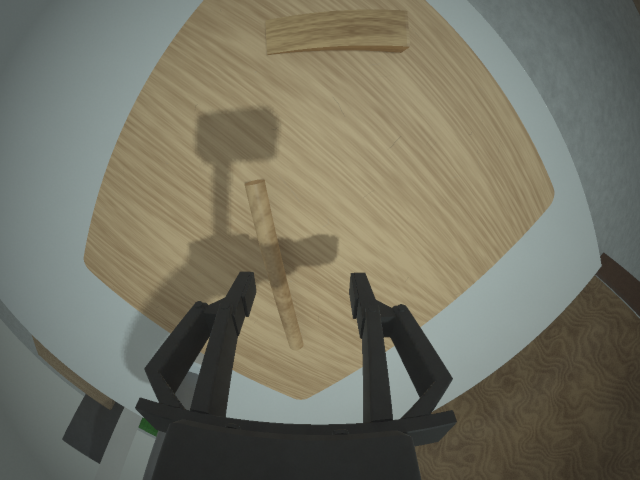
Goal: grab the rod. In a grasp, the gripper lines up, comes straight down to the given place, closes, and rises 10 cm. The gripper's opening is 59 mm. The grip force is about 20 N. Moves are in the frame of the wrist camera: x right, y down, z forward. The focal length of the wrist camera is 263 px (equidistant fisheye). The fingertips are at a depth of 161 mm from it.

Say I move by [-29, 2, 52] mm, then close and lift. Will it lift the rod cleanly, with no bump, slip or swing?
No.
